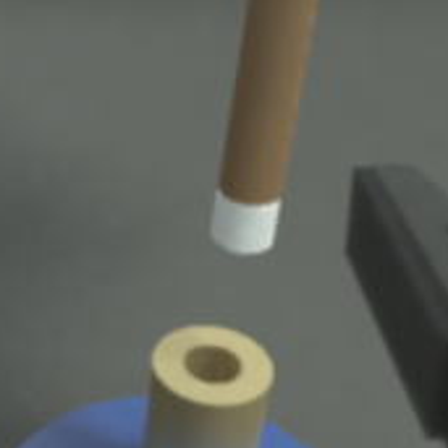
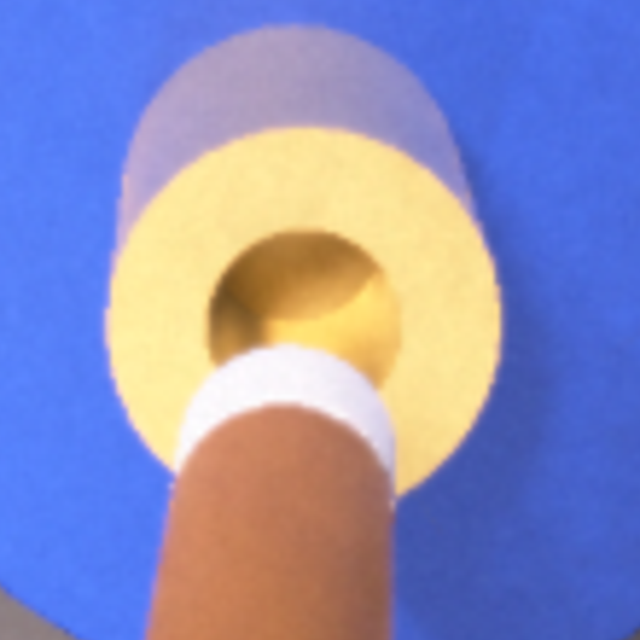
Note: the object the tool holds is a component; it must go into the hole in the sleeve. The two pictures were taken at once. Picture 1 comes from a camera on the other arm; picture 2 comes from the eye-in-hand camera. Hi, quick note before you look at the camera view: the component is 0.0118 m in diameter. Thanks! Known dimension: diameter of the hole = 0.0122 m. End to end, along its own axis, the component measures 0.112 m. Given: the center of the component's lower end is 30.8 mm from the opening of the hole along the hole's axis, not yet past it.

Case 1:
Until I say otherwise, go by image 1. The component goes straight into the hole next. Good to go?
No. Swing the component's tail end 4° towards the camera, pivoting on its leading end. Shift the component 1.3 mm left and 0.7 mm towards the camera. Then push it straight in.
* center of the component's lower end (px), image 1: (240, 240)
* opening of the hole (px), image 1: (212, 364)
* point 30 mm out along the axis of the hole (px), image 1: (232, 245)
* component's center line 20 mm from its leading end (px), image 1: (256, 148)
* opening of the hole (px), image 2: (303, 328)
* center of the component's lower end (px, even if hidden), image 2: (288, 447)
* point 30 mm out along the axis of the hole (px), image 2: (314, 448)
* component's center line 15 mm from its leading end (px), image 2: (279, 534)
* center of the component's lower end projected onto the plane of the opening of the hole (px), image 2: (280, 324)
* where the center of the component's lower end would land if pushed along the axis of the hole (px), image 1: (219, 363)
